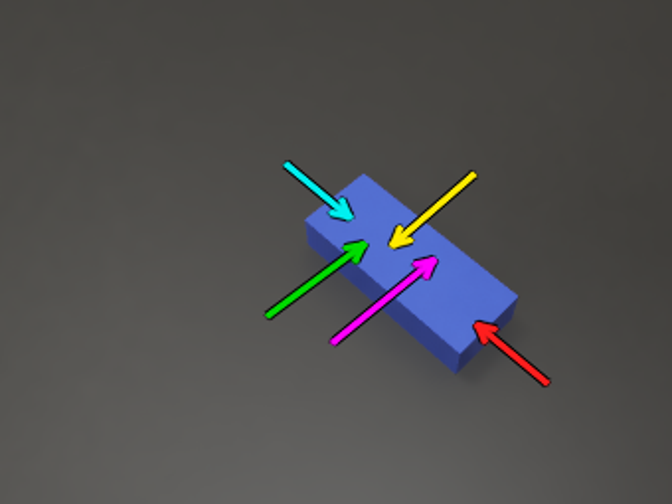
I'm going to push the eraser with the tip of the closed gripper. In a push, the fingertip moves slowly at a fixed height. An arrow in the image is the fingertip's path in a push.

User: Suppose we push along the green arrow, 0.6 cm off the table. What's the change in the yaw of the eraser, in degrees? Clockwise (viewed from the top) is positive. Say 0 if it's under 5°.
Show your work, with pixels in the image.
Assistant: The push goes from [268, 315] to [363, 244].
In the image, it goes mostly right.
The center of mass is at [407, 269].
The push's line passes above the center of mass.
Pushing right, above the center of mass, turns it clockwise.
Answer: 25
